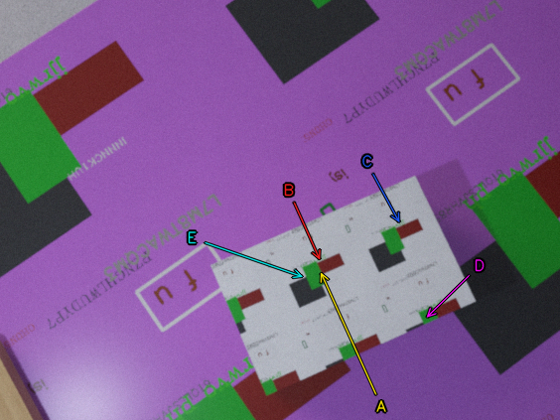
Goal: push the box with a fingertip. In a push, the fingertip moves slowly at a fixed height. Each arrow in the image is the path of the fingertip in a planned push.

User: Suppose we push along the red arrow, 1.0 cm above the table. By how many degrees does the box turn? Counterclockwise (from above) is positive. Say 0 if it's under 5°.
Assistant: 0
